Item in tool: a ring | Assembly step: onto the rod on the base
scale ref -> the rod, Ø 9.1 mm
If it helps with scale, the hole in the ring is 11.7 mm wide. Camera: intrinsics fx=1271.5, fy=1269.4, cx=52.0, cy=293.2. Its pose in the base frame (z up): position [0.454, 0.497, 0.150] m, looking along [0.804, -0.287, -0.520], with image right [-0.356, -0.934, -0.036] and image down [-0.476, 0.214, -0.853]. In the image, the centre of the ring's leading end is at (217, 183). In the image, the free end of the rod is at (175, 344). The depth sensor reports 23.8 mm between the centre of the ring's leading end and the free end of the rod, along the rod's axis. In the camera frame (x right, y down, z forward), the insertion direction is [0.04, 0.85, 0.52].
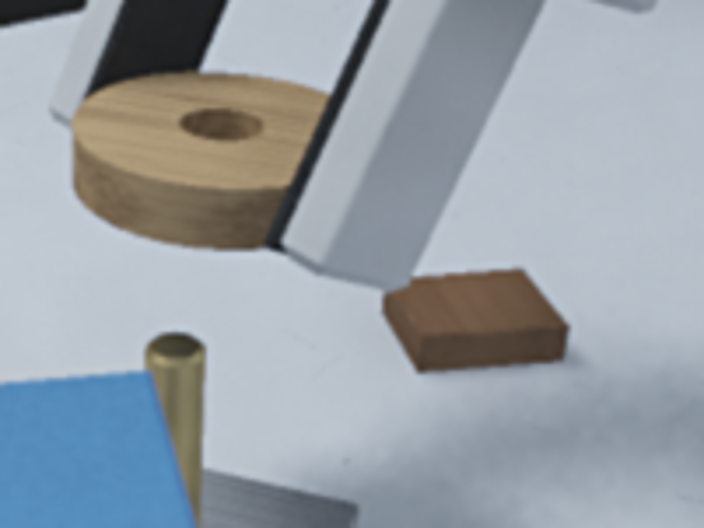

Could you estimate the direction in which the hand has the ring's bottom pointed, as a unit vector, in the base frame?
[-0.01, 0.04, -1.00]

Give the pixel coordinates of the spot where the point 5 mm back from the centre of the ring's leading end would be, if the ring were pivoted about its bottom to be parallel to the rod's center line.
(218, 151)

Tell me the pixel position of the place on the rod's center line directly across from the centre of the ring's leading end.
(178, 199)

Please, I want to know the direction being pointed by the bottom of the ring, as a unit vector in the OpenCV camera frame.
[0.00, 0.86, 0.50]

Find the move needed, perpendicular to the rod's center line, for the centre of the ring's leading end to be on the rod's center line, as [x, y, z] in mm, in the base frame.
[-2.1, 7.1, 0.0]

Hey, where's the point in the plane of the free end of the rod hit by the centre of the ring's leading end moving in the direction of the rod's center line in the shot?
(212, 326)

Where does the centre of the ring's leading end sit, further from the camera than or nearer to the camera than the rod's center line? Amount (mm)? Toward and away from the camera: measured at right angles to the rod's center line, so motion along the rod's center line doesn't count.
further, 5.1 mm

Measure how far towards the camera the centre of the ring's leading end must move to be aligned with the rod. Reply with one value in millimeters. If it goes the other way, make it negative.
+5.1

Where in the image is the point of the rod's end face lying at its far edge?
(176, 331)

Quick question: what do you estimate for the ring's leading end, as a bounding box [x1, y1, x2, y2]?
[71, 127, 365, 252]

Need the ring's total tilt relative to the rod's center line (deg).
2°
